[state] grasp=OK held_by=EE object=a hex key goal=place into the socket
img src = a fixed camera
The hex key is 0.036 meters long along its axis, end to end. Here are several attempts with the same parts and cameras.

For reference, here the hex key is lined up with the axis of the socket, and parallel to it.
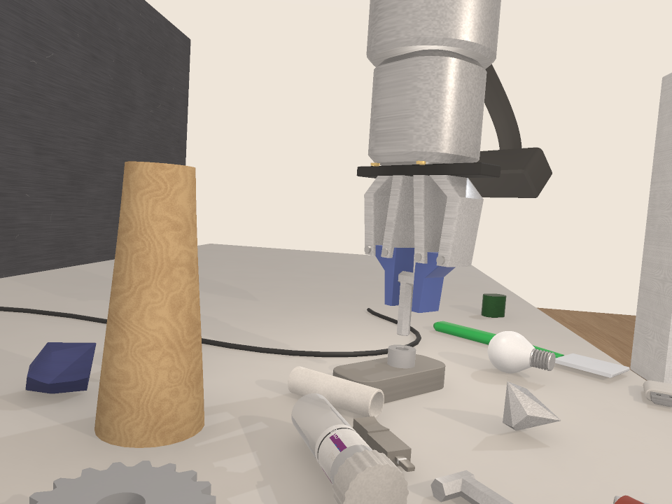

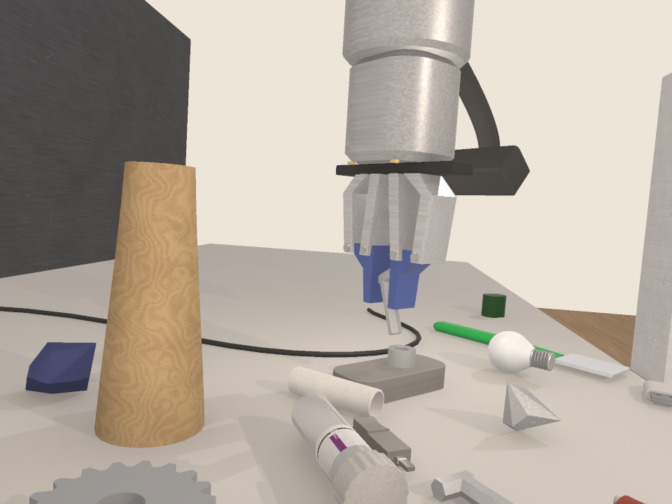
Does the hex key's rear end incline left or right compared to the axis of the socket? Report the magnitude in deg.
14° left
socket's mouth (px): x=402, y=348
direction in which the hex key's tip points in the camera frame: [0.15, 0.96, -0.23]

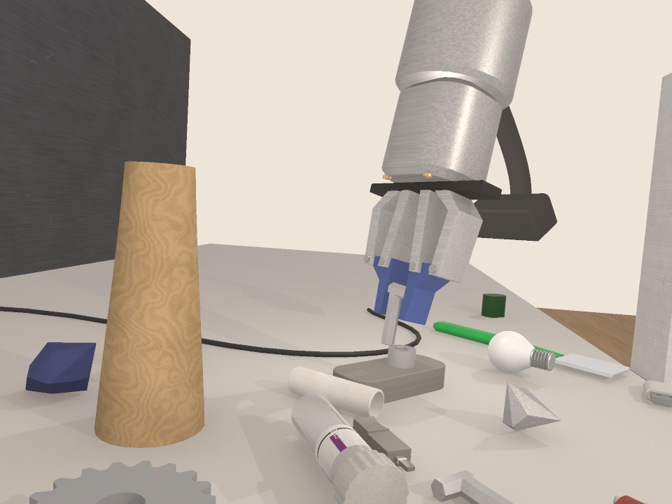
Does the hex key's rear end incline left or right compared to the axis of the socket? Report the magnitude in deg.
6° right
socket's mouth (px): x=402, y=348
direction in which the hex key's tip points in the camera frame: [-0.16, 0.98, 0.11]
